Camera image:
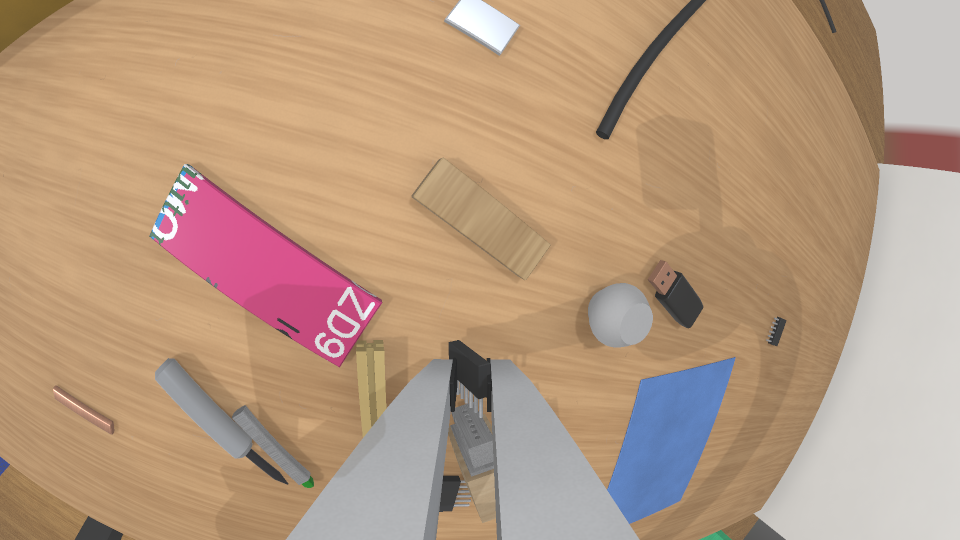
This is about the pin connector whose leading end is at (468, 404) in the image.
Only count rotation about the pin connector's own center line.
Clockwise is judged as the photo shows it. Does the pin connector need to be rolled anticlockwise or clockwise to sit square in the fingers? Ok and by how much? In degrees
clockwise, 30 deg
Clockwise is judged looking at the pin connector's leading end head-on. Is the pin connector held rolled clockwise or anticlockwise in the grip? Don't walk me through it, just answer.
clockwise
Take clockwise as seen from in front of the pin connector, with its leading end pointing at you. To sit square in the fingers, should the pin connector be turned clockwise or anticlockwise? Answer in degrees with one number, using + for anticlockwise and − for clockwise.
30
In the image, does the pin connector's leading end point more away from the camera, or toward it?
away
